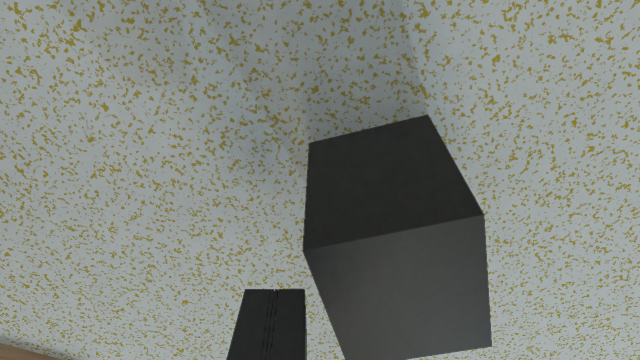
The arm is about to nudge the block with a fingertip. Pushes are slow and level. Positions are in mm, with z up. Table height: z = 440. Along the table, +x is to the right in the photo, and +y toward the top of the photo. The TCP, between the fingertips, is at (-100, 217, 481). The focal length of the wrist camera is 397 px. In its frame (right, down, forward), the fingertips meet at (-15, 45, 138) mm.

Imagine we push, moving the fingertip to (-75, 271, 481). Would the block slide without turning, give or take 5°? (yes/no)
no

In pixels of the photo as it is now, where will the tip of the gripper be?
(355, 182)
